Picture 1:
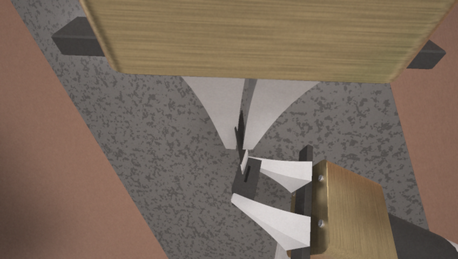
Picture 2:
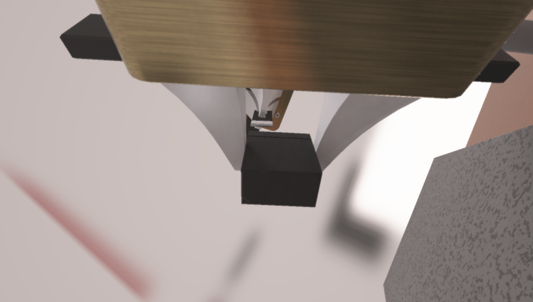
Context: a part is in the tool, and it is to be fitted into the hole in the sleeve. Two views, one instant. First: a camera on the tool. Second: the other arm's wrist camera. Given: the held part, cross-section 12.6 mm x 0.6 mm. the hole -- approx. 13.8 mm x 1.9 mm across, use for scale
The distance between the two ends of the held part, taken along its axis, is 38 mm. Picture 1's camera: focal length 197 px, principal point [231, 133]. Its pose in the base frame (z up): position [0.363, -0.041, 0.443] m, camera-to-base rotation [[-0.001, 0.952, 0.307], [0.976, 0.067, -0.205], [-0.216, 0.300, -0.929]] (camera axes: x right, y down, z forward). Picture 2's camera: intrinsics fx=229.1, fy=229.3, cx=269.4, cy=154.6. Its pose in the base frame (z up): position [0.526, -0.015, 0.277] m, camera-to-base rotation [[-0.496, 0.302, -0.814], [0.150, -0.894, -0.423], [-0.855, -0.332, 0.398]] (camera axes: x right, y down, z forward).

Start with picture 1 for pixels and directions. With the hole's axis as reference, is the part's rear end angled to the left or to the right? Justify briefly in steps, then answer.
Leading end at [245, 165]
30 mm back along its center line: [240, 131]
If it were straight, that would be at [247, 132]
The difference has a component of 7.5 px to the left
At about 2.06 px/mm, that's 7.5 / 2.06 = 3.6 mm
Its rear end leans asin(3.6 / 30) = 7° that way, so its leading end points to the right
So: Left
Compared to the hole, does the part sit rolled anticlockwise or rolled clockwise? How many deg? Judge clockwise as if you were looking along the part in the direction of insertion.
Clockwise, 1°
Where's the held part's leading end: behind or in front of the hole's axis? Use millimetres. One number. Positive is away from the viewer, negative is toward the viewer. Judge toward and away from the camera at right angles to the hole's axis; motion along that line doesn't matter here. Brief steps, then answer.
Picture 1: leading end at [245, 165], hole at [247, 173]
Picture 2: leading end at [261, 126], hole at [278, 147]
Let g be the gap along the axis, d the offset away from picture 1's camera, and s the offset to the right in picture 1
s ≈ -1.8 mm
In picture 1 it looks 4.7 mm out along the axis: 0.5 g + 0.87 d + 0.01 s = 4.7
In picture 2 it looks 12.4 mm out along the axis: 0.49 g - 0.24 d + 0.84 s = 12.4
Solving: g = 24.2 mm, d = -8.5 mm
So: -8.5
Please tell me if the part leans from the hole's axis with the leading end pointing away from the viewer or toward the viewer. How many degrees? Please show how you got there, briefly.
If it were straight, the part would be seen about 32° from end-on
It's seen about 34° from end-on
Its rear end leans 34 - 32 = 2° away from the viewer, so its leading end points toward the viewer
So: Toward, 2°
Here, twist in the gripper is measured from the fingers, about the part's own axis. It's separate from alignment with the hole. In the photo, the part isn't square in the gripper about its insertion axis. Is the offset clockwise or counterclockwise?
Clockwise
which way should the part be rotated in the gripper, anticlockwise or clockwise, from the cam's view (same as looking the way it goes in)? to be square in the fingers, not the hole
anticlockwise
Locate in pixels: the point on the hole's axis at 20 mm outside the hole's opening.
[248, 157]
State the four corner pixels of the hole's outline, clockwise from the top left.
[248, 165], [250, 165], [246, 182], [243, 181]
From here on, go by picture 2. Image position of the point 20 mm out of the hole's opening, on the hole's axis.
[277, 129]
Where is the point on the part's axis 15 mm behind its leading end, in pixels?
[262, 119]
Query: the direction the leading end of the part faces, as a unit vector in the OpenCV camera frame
[0.00, 0.41, -0.91]
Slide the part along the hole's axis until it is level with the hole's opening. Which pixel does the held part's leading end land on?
[259, 147]
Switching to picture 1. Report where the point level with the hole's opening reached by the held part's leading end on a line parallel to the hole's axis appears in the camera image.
[243, 184]
